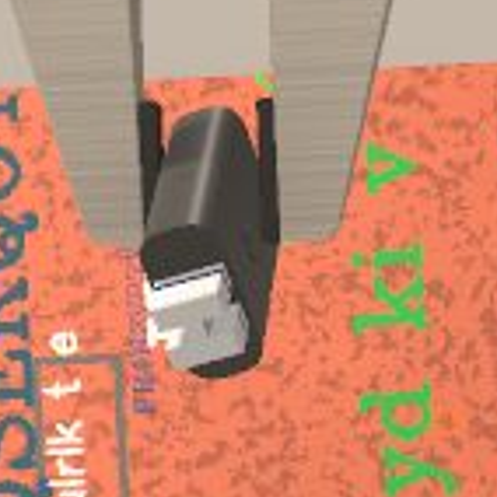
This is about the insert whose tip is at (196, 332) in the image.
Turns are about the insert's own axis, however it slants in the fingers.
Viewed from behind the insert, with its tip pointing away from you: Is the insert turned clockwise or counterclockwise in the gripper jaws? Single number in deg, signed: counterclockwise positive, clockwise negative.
-16
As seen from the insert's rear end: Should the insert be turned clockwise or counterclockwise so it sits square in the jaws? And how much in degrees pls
counterclockwise, 16°
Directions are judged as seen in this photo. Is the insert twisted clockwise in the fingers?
no
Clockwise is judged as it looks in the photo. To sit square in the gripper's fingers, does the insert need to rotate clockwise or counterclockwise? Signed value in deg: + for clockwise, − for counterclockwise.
16
